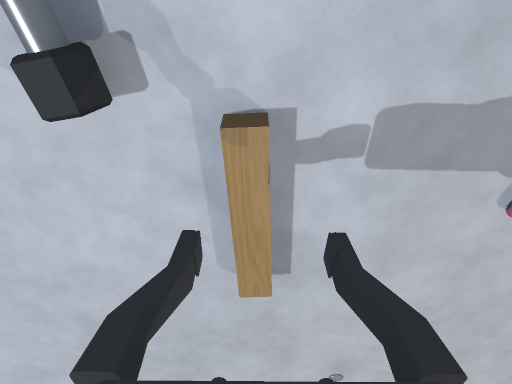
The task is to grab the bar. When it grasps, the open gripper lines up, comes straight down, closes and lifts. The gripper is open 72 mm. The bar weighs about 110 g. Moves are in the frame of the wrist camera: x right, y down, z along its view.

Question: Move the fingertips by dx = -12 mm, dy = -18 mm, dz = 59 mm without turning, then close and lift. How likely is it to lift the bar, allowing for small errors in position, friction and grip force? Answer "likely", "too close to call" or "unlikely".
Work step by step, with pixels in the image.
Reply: Open fingertips: [199, 206] and [292, 208]
Their height above the table: 36 mm
Way in: clear.
Between the pads: nothing. They close 7 mm short of it.
Answer: unlikely
